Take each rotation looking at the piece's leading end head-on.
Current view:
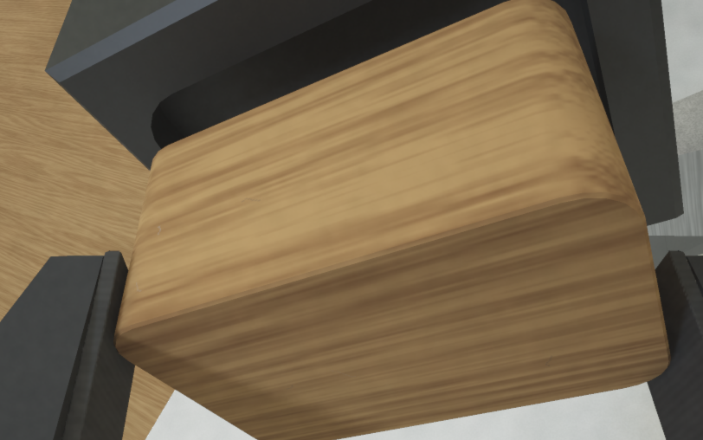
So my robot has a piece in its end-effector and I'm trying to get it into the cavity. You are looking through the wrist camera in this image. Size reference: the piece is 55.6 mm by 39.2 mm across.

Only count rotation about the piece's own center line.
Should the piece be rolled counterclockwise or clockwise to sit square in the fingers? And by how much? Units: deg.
counterclockwise, 28 deg

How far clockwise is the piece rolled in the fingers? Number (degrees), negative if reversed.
28
